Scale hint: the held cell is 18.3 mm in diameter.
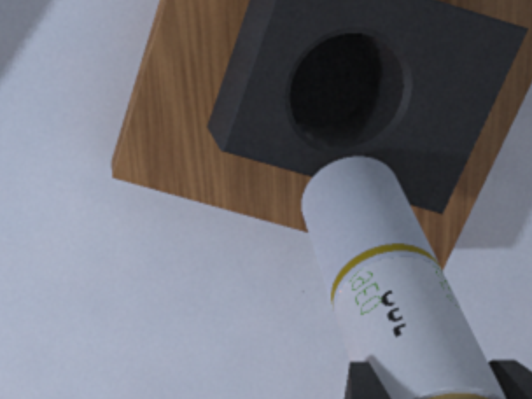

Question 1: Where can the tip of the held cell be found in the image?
(349, 198)
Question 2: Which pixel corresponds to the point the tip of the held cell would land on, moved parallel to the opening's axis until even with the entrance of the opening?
(346, 195)
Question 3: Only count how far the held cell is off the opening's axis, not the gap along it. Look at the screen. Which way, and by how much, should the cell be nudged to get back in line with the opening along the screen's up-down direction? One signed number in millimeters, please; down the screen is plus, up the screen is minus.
-20 mm
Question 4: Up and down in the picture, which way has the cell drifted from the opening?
Down
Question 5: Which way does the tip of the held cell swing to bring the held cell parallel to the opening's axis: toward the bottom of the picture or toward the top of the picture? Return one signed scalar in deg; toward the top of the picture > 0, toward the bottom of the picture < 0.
-15
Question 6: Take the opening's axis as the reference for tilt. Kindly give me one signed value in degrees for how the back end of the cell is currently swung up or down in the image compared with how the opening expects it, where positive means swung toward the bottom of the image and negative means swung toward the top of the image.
+15°
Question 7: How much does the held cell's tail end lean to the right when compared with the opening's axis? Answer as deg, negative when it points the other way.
0
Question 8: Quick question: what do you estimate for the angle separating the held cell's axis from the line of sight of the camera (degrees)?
34
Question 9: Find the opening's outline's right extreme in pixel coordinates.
(405, 93)
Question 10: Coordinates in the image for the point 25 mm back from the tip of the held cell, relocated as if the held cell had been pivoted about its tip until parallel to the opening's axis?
(387, 238)
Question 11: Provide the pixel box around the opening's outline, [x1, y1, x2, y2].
[290, 34, 405, 149]
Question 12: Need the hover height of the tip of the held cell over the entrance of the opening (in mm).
2
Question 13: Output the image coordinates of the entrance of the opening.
(348, 92)
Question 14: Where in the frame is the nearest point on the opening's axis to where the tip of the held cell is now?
(351, 94)
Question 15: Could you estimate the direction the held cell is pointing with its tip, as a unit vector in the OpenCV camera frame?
[0.03, -0.63, 0.77]
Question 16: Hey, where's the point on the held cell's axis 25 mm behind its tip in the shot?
(379, 272)
